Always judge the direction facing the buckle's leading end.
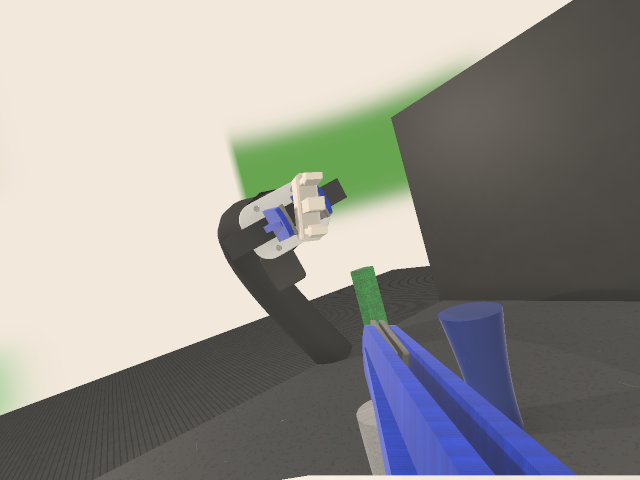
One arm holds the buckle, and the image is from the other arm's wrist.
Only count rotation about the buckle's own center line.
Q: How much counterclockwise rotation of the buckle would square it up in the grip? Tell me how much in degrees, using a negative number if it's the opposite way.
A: 23
